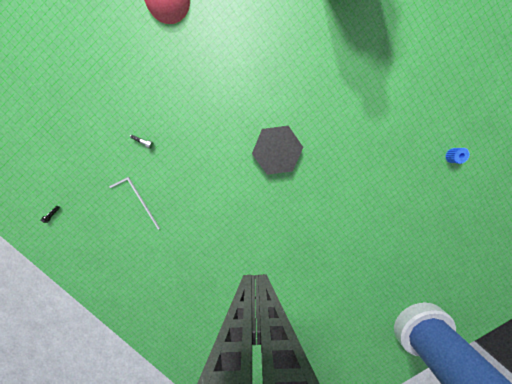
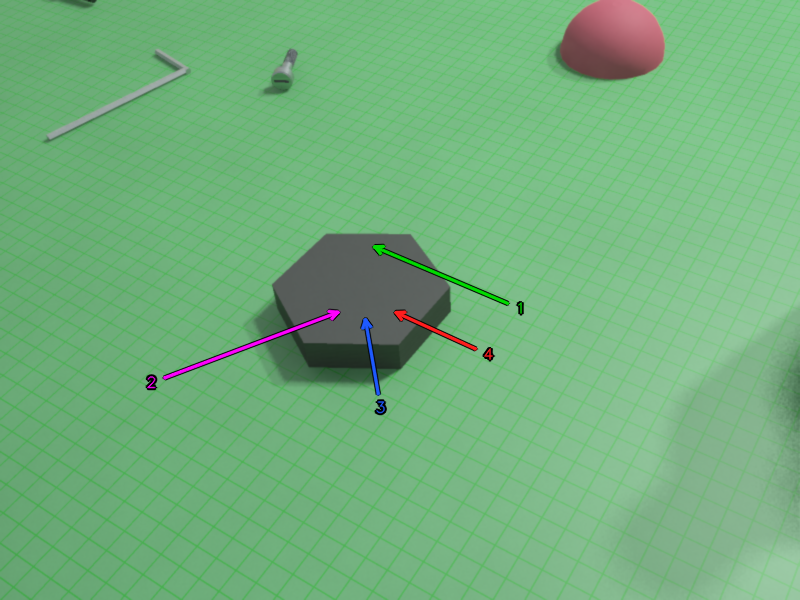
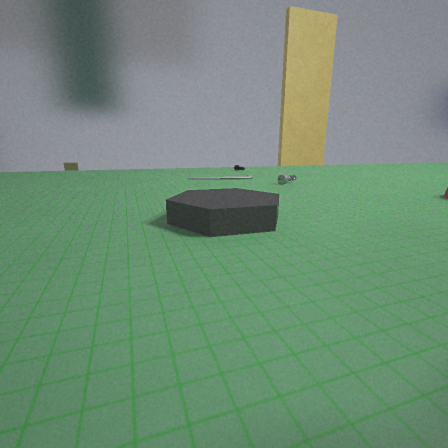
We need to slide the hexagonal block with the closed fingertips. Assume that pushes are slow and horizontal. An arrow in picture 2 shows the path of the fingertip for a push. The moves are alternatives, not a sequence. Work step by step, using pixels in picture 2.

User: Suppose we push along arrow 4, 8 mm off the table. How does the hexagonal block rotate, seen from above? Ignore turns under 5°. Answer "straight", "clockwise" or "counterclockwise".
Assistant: Center of mass: [361, 297]
Path: [475, 348] to [396, 312]
The line of the push goes through the center of mass.
That leaves almost no lever to turn it.
Answer: straight

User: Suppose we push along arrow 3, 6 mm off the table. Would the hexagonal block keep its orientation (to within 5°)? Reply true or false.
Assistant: Center of mass: [361, 297]
Path: [378, 393] to [365, 319]
The line of the push goes through the center of mass.
That leaves almost no lever to turn it.
Answer: true
